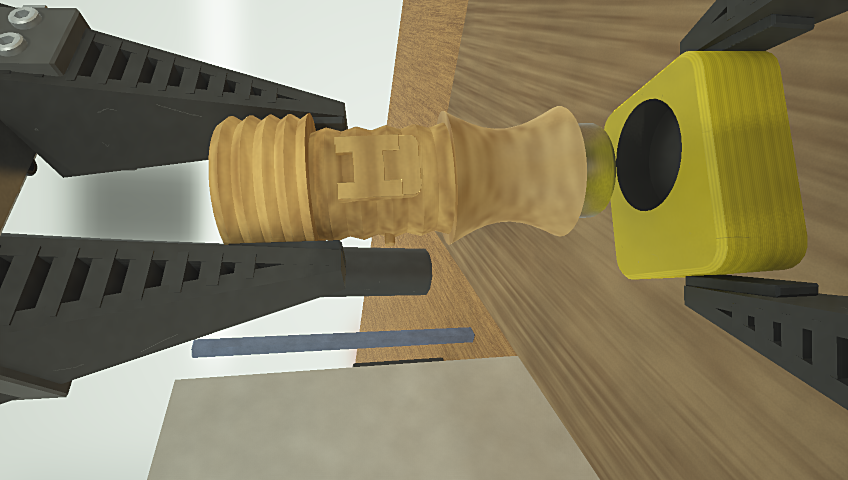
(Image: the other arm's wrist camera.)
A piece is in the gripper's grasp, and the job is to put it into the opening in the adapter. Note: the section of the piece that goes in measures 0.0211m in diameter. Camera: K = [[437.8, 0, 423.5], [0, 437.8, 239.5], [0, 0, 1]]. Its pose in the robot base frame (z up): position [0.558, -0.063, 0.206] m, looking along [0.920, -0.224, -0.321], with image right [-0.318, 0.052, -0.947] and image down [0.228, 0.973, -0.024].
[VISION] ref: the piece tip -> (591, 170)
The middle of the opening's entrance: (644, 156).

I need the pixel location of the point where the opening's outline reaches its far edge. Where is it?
(616, 157)

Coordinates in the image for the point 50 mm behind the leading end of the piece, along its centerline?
(369, 183)

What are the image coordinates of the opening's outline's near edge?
(681, 154)

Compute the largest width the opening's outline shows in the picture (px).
112 px

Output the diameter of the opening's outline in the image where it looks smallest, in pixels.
65 px

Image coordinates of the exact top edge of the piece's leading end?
(592, 125)

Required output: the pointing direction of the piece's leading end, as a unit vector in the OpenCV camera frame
[0.99, -0.07, 0.11]

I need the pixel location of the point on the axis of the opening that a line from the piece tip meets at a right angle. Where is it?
(600, 157)

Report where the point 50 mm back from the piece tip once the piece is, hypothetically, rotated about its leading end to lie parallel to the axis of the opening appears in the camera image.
(369, 175)

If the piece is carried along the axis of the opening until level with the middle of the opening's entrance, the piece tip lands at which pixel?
(634, 169)

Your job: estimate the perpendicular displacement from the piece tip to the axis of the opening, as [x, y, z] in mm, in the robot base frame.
[-4.6, -1.3, 1.1]

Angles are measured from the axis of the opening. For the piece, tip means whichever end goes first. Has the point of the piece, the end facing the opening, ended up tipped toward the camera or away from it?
Away from it

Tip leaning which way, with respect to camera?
Away from the camera.

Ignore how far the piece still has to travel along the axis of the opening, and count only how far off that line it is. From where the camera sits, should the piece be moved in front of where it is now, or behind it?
in front

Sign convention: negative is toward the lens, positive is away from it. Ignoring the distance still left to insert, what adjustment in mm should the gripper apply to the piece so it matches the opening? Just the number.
-3.9

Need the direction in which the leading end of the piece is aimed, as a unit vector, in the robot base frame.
[-0.23, -0.05, -0.97]

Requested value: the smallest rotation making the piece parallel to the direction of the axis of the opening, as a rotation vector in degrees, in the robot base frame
[3, 1, -1]
